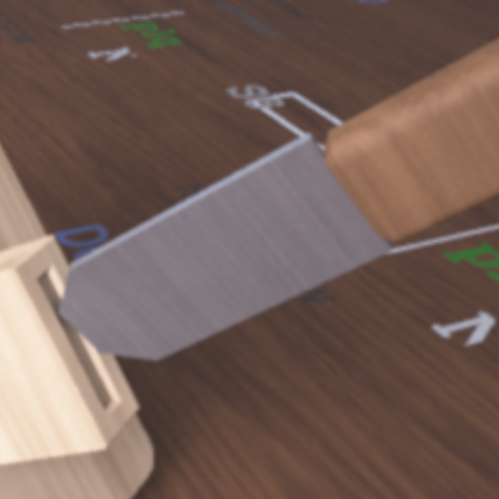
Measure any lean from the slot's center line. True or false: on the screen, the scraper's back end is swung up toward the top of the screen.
True
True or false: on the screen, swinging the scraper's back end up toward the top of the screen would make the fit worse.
True
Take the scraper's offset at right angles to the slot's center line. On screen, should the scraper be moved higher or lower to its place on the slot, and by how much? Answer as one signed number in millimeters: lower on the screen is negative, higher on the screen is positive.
-1.8 mm
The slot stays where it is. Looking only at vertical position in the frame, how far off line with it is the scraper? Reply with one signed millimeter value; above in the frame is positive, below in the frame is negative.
+1.8 mm
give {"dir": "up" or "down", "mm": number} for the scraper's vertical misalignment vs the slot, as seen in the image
{"dir": "up", "mm": 1.8}
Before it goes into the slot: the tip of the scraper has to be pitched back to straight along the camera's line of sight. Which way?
Away from the lens
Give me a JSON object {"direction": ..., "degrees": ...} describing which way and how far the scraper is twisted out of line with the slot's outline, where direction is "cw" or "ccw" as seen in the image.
{"direction": "ccw", "degrees": 21}
